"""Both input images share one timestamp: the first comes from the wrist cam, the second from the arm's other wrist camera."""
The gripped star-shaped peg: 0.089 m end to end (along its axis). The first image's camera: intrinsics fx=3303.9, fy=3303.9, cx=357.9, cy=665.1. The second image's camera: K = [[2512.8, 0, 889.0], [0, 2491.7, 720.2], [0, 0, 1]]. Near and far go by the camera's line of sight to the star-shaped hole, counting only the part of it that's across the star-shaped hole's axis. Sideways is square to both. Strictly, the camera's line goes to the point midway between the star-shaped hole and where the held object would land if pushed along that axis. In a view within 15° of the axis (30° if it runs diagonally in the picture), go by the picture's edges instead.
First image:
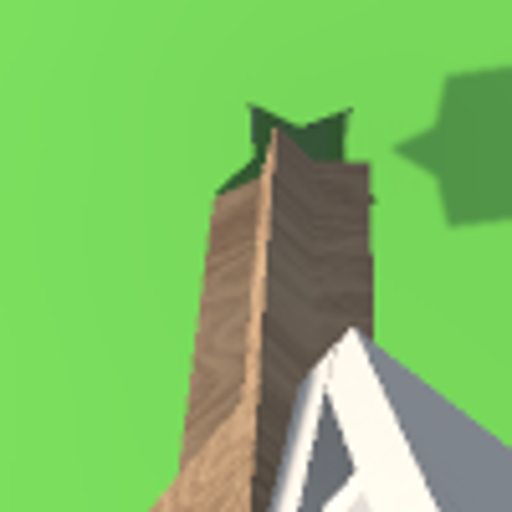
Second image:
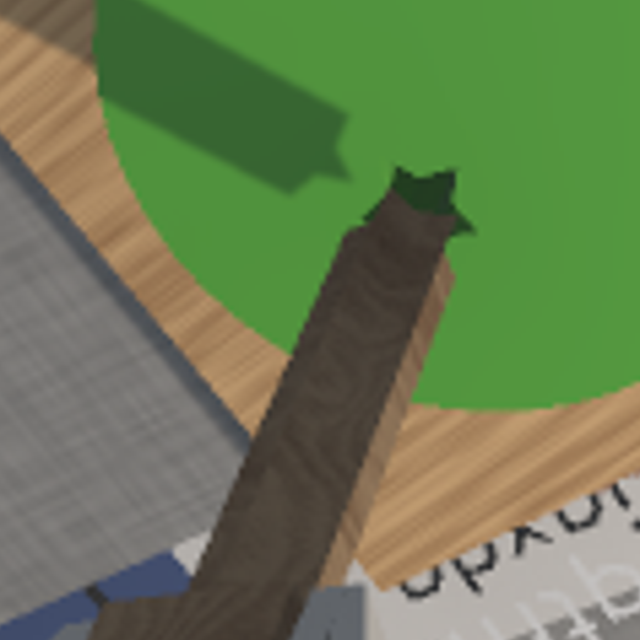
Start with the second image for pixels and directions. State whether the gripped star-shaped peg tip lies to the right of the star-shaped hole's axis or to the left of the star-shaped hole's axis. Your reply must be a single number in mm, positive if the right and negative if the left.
-0.1
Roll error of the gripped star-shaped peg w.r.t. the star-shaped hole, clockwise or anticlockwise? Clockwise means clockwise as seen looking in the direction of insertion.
clockwise
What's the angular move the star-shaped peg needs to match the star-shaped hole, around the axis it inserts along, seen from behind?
19 degrees counterclockwise
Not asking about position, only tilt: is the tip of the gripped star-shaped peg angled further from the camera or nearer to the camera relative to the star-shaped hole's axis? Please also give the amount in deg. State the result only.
nearer, 2°
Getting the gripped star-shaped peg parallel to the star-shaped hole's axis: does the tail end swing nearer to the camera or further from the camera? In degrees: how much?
nearer, 2°
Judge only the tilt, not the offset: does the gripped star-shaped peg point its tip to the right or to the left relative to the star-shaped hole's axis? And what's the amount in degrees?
right, 1°
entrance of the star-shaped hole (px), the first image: (298, 173)
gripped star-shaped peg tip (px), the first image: (298, 204)
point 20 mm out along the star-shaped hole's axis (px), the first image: (291, 278)
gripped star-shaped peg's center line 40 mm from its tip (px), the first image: (288, 416)
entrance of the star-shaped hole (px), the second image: (419, 209)
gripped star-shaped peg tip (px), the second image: (407, 239)
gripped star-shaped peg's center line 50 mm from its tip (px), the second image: (275, 565)
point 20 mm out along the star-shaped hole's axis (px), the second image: (382, 314)
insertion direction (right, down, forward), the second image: [0.01, -0.62, 0.79]
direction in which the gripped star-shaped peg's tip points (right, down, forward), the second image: [0.05, -0.64, 0.77]
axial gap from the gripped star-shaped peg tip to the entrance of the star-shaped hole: 6.3 mm
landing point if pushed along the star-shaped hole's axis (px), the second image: (418, 208)
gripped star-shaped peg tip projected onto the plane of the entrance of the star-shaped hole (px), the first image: (300, 173)
